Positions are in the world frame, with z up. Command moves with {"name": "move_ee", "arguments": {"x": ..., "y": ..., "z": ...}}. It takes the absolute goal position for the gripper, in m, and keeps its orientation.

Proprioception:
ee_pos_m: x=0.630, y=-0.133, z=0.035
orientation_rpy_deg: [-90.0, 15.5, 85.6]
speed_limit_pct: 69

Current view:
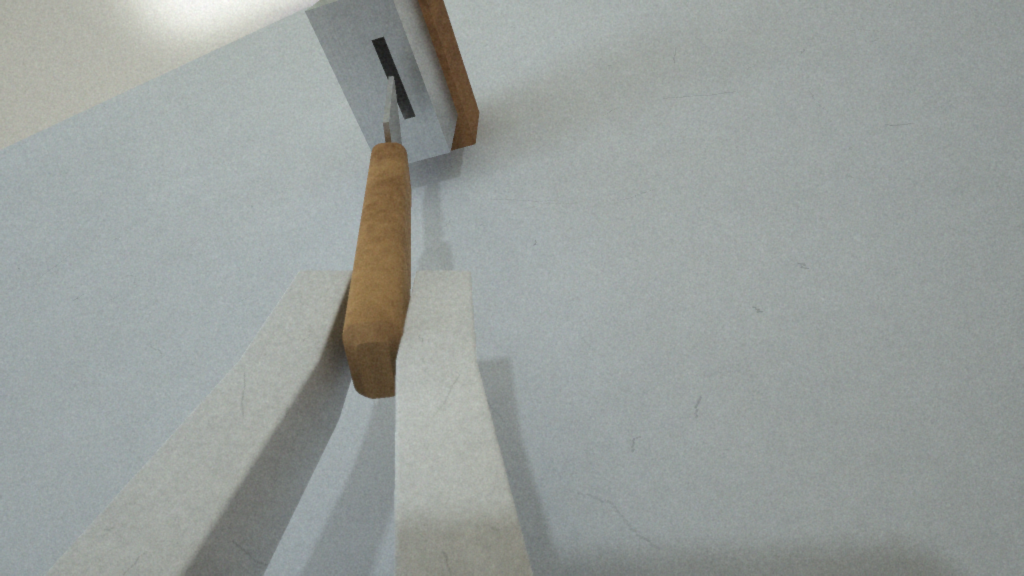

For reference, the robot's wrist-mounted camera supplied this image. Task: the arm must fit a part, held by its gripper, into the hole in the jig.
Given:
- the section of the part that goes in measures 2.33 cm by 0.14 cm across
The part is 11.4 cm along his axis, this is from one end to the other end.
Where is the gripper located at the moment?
x=0.630, y=-0.133, z=0.035
